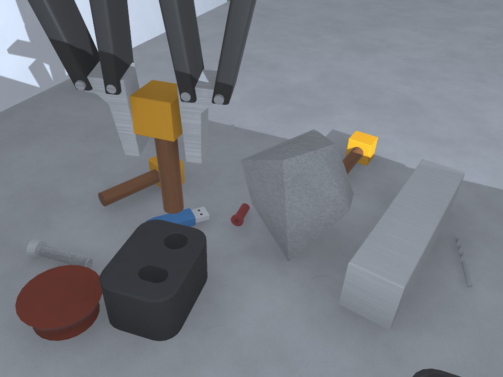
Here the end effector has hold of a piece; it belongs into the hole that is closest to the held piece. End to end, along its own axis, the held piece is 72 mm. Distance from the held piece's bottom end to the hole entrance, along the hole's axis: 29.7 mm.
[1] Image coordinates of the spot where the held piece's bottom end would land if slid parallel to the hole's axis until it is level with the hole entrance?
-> (176, 245)

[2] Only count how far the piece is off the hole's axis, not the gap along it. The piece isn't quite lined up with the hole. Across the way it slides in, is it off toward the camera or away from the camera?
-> toward

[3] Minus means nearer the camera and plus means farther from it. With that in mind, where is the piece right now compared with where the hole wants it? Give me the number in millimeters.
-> -4.3 mm

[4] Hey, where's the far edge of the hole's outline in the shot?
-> (175, 232)

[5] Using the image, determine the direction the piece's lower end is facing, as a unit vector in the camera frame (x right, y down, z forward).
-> [-0.01, 0.81, 0.59]

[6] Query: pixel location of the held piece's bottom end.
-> (173, 207)

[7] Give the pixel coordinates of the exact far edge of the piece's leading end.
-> (173, 201)

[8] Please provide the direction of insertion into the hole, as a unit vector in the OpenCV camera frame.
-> [-0.04, 0.81, 0.59]

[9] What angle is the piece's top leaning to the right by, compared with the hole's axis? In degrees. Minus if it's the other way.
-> -1

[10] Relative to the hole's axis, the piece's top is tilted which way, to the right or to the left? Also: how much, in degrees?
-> left, 1°

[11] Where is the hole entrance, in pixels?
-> (175, 240)

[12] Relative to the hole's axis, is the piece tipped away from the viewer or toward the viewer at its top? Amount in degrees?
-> 0°

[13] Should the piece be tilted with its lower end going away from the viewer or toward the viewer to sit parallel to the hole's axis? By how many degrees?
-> 0°
